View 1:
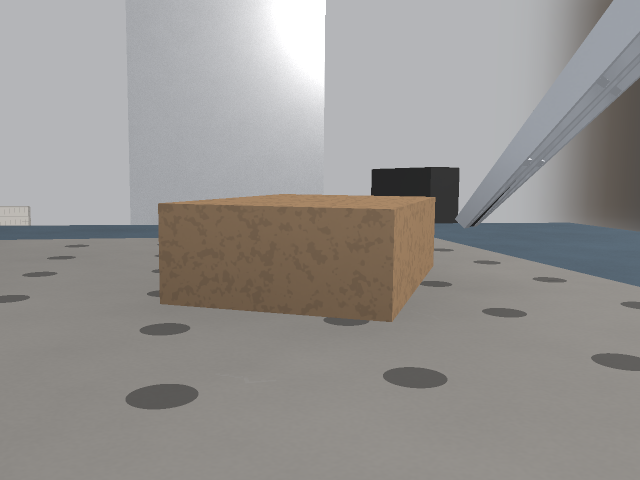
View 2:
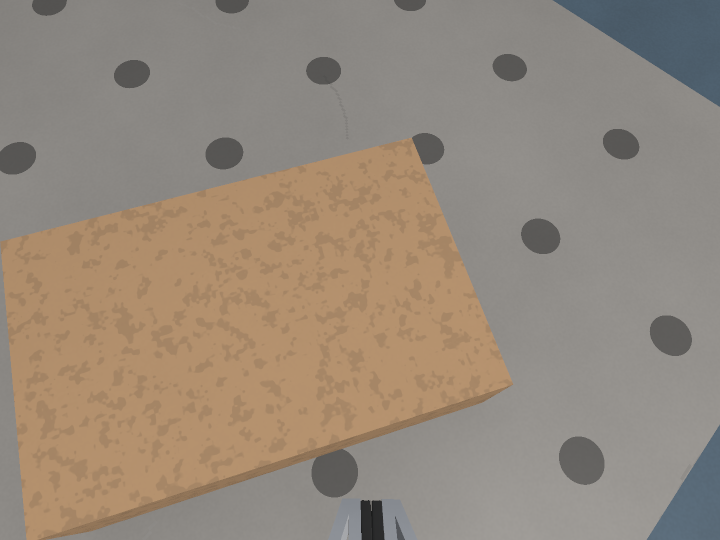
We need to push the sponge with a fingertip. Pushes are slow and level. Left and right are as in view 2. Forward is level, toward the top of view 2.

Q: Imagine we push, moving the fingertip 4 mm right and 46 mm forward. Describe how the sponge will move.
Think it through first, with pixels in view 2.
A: The push goes from (370, 507) to (387, 285).
In view 2, it goes mostly up.
The center of mass is at (256, 327). Projected to the push's height, it's at (252, 319).
The push's line passes right of the center of mass.
Pushing up, right of the center of mass, turns it counterclockwise.
Answer: It slides, and turns counterclockwise by about 30° (seen from above).

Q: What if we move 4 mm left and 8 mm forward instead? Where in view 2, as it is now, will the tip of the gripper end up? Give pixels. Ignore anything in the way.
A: (352, 462)

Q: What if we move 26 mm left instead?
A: (235, 507)

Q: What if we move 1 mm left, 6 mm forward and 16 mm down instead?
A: (360, 474)

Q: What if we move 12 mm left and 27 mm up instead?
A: (296, 514)
